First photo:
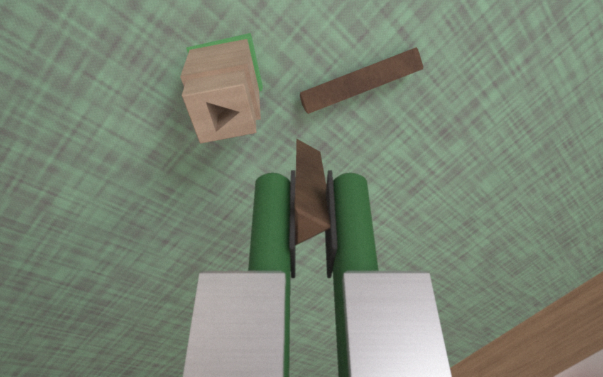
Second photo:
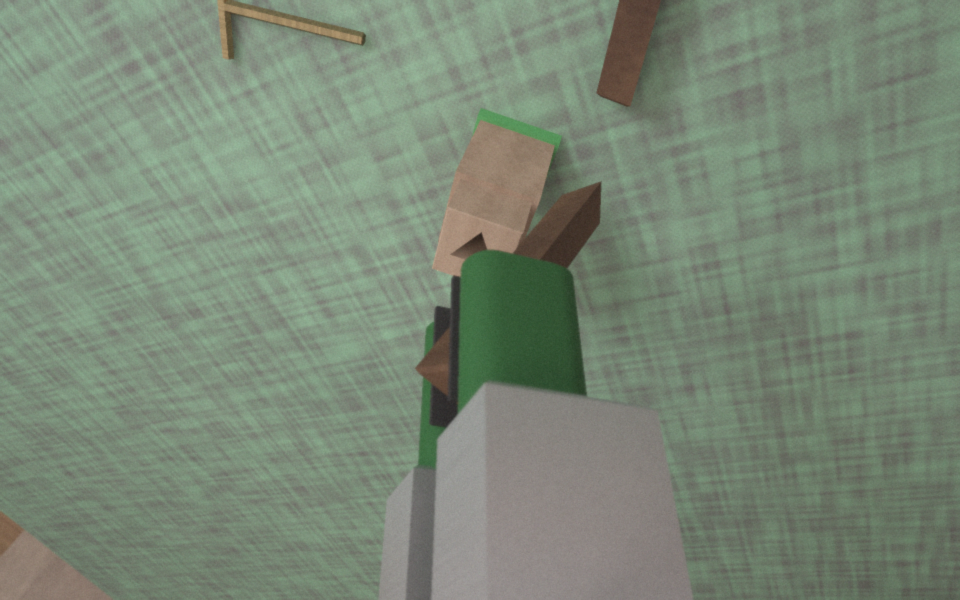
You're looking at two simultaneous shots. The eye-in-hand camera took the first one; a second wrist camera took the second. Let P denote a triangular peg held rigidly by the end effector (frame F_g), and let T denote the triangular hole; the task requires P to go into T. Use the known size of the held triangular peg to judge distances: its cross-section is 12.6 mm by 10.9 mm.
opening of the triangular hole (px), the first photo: [220, 115]
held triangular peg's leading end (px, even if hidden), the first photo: [304, 151]
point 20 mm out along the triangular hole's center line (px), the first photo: [217, 140]
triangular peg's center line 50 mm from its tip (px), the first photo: [306, 197]
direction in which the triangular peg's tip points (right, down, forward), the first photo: [0.00, -0.39, 0.92]
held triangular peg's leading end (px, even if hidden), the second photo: [588, 198]
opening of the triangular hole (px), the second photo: [475, 252]
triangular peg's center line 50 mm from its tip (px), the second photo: [497, 314]
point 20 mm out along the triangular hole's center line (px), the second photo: [458, 296]
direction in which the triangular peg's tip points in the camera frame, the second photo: [0.50, -0.59, 0.63]
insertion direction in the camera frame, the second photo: [0.23, -0.67, 0.71]
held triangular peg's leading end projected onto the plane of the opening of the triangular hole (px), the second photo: [589, 194]
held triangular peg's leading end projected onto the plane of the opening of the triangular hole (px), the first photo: [303, 149]
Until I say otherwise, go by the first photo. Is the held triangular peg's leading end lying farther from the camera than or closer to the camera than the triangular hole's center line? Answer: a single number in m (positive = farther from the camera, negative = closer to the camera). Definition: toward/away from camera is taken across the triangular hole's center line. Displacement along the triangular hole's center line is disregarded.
0.0194
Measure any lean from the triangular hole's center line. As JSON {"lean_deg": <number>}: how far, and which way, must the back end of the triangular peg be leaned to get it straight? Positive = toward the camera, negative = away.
{"lean_deg": -16}
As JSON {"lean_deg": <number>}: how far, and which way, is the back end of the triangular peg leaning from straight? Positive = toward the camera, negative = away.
{"lean_deg": 16}
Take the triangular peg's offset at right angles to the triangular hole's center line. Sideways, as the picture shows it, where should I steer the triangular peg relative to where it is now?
Further left
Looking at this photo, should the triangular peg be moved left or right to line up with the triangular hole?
It should be moved left.
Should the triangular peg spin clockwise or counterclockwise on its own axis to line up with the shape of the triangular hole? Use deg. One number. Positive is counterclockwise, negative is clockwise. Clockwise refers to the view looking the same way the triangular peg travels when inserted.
9
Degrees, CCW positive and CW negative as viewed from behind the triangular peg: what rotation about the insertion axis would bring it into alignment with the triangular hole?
9°
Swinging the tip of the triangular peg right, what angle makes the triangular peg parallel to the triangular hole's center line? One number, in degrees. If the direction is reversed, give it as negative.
-6
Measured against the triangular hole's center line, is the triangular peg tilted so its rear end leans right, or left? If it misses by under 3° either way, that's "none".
left
